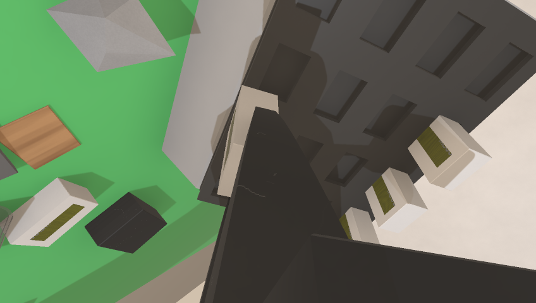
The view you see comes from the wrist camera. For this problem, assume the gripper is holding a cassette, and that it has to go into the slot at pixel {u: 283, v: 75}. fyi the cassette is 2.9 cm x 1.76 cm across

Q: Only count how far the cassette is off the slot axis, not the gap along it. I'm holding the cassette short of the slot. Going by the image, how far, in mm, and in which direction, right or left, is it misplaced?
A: 17.4 mm, left

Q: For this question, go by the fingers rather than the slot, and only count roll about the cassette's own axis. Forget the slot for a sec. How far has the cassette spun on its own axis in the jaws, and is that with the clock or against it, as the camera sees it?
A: 2 degrees with the clock

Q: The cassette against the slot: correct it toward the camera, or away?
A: toward the camera

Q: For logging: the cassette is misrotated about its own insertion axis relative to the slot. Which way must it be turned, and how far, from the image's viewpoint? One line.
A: clockwise 5 degrees

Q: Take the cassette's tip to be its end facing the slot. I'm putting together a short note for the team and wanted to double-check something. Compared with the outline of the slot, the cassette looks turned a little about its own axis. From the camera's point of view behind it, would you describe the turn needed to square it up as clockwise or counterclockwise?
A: Clockwise

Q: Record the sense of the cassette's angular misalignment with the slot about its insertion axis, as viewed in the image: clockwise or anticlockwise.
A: anticlockwise
